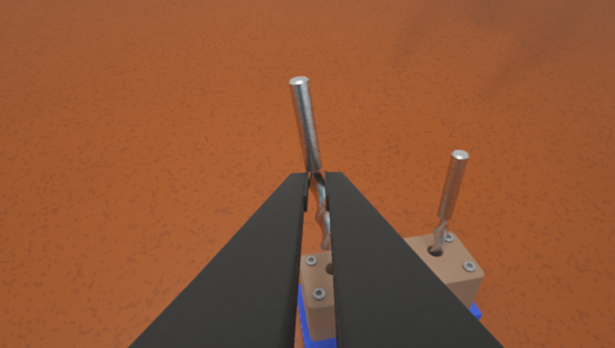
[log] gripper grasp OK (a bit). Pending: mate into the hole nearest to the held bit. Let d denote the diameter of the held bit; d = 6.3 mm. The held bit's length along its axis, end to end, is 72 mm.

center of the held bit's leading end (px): (327, 248)
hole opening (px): (332, 268)
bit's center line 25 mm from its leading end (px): (319, 200)
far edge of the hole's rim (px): (332, 262)
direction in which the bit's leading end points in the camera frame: [0.15, 0.84, 0.53]
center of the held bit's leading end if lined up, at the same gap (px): (332, 243)
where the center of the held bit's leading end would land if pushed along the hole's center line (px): (328, 273)
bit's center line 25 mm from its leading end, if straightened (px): (327, 202)
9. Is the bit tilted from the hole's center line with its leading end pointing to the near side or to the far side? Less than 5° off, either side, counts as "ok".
ok
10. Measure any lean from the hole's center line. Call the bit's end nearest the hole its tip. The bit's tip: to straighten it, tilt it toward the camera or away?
Away, by 2°.
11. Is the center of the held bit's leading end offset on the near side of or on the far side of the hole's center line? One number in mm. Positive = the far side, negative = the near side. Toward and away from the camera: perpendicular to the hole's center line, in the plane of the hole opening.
-2.8
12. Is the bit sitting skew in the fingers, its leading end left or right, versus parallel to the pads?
right
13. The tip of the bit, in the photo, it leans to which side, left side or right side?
right
